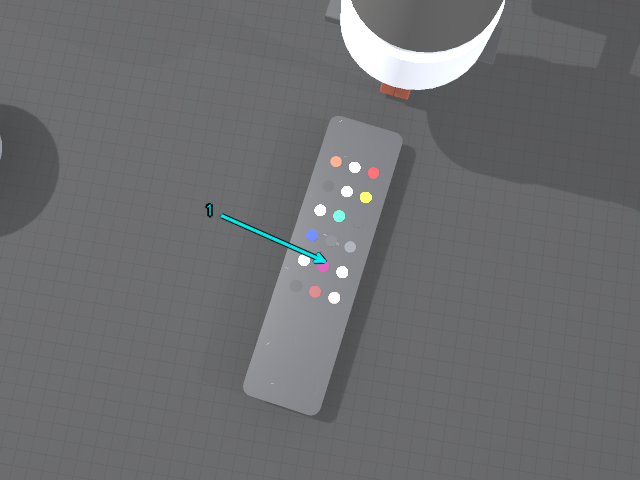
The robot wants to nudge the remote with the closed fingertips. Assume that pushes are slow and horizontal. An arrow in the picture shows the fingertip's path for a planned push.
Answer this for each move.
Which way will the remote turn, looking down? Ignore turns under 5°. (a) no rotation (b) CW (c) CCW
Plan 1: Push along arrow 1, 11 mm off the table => a
